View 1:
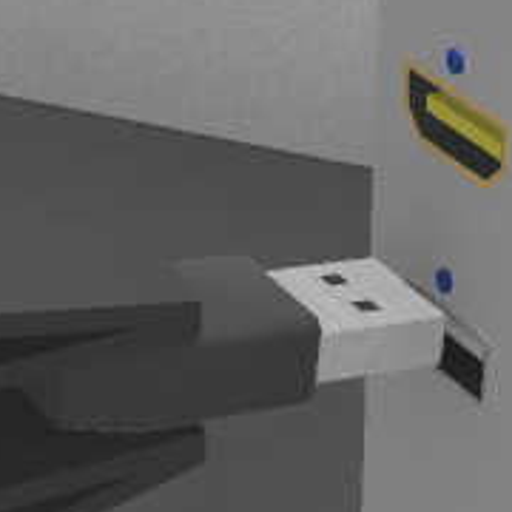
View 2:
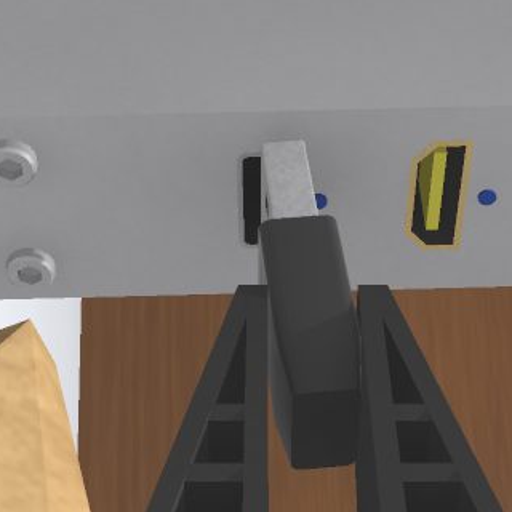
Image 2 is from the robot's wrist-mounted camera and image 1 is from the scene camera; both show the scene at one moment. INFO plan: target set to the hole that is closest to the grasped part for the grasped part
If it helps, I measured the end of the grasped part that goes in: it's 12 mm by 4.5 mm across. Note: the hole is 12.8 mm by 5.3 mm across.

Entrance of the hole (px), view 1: (443, 341)
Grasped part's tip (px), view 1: (407, 309)
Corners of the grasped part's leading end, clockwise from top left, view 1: (374, 255), (448, 314), (442, 365), (369, 305)
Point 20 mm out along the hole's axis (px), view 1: (222, 392)
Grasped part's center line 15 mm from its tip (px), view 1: (245, 332)
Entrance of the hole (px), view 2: (267, 201)
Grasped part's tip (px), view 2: (281, 183)
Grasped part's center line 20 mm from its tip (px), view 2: (306, 323)
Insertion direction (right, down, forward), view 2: [-0.03, -0.77, 0.64]
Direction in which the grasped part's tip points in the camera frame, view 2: [-0.11, -0.77, 0.63]
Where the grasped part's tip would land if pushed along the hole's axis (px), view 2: (281, 175)
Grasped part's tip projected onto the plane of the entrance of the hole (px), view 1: (421, 306)
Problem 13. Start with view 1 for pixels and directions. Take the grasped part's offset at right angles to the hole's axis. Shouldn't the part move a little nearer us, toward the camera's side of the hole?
Yes
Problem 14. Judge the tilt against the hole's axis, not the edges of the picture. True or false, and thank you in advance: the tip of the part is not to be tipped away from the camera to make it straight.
True
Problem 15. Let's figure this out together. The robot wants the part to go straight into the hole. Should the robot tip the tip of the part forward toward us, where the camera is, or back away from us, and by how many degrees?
Forward toward us, 2.8 degrees.
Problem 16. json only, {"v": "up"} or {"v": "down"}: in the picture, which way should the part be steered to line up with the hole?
{"v": "down"}
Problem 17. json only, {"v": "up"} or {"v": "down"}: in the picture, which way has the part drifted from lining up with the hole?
{"v": "up"}
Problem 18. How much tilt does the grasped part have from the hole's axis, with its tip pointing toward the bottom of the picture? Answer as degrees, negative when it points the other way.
3.9
